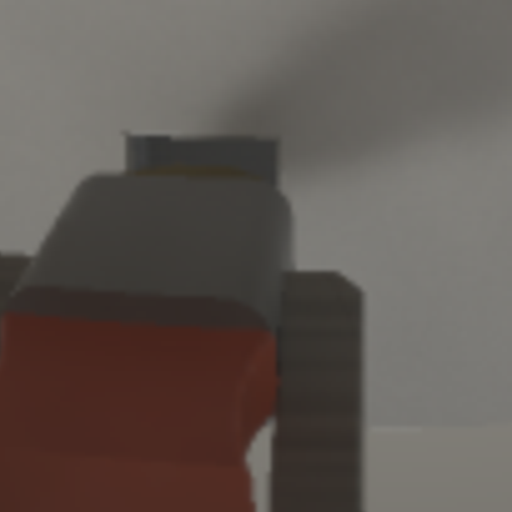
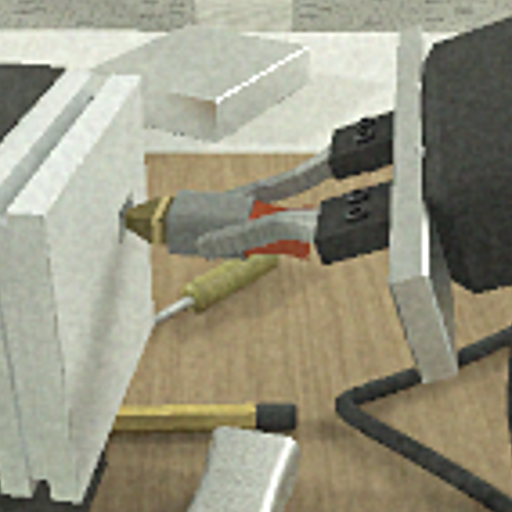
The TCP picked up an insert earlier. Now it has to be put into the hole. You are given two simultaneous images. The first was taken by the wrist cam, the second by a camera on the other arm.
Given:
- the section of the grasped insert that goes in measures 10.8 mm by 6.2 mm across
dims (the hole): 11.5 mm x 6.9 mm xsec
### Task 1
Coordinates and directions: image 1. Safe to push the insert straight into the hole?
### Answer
Yes. It's lined up and straight, so slide it straight in.
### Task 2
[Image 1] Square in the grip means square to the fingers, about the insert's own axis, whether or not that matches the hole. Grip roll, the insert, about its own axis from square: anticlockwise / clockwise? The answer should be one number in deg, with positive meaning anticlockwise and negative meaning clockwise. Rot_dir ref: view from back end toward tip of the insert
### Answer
0
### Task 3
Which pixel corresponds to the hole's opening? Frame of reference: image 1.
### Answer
[204, 178]
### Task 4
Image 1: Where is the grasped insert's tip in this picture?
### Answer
[203, 179]
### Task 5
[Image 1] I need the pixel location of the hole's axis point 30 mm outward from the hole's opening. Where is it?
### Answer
[132, 380]
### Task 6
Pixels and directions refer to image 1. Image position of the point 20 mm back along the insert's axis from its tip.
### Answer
[161, 300]
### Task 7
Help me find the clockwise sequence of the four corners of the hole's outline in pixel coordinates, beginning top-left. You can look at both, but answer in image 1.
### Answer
[129, 136], [275, 141], [278, 218], [135, 212]
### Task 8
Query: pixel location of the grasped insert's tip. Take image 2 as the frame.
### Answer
[126, 217]
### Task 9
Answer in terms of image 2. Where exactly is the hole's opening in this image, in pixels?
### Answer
[126, 217]
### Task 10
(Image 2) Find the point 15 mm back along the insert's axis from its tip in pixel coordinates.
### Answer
[192, 223]
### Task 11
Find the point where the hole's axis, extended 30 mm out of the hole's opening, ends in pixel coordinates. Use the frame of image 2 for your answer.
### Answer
[258, 228]
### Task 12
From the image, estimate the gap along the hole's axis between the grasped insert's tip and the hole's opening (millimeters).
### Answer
0.1
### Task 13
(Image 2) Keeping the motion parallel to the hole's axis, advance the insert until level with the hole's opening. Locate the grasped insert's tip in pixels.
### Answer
[126, 217]
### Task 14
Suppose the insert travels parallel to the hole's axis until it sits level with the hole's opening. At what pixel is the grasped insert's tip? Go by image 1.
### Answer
[204, 178]
